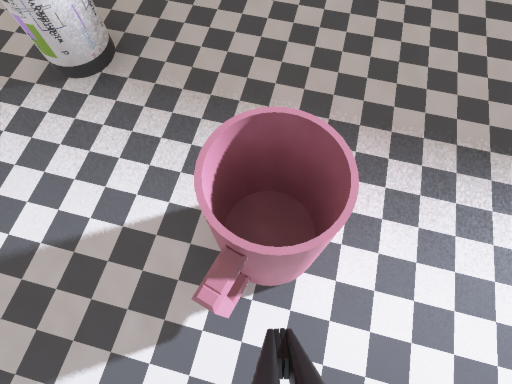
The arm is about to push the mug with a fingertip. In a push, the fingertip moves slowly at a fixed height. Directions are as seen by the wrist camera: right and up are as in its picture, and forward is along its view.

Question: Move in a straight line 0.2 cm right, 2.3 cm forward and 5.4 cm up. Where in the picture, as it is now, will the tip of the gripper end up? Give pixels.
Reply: [280, 218]

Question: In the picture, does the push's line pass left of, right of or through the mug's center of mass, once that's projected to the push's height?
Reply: Right of it

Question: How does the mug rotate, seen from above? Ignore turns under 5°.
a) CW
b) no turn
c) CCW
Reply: c

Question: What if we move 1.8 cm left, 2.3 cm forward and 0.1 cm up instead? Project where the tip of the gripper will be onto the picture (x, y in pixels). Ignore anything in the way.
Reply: [243, 315]

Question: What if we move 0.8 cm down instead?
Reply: [279, 354]

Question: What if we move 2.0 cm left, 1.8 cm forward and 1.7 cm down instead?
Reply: [239, 353]

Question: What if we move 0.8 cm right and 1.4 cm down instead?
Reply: [296, 365]

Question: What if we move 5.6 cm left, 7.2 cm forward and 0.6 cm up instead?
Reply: [192, 281]

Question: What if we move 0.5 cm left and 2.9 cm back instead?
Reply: [272, 371]
